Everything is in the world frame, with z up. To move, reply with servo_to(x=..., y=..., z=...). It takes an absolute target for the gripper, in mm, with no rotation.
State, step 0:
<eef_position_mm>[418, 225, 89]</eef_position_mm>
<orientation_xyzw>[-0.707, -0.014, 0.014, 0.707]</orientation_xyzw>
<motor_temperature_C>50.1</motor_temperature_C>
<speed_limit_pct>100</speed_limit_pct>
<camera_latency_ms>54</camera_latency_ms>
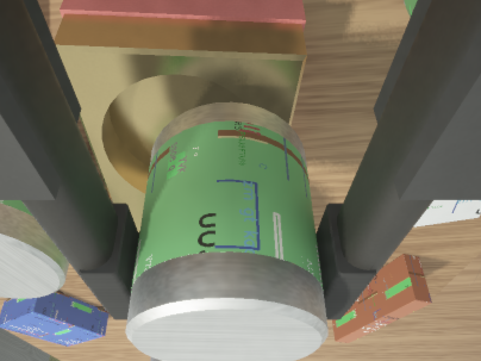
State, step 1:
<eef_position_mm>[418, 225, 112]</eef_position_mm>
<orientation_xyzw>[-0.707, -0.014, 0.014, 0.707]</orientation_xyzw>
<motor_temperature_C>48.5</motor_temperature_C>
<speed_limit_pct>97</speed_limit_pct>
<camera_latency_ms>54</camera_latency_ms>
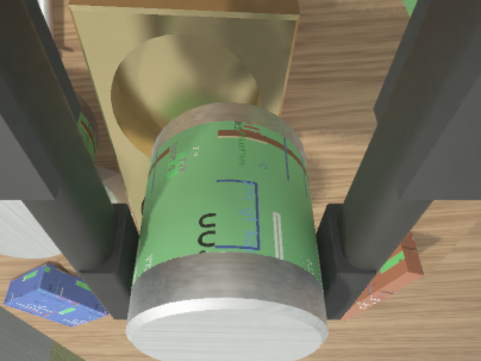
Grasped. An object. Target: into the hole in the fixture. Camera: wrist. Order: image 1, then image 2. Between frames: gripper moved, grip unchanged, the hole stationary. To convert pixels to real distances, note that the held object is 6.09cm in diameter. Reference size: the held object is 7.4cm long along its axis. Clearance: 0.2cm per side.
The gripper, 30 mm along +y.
servo_to(x=418, y=255, z=112)
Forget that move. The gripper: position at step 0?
[418, 225, 89]
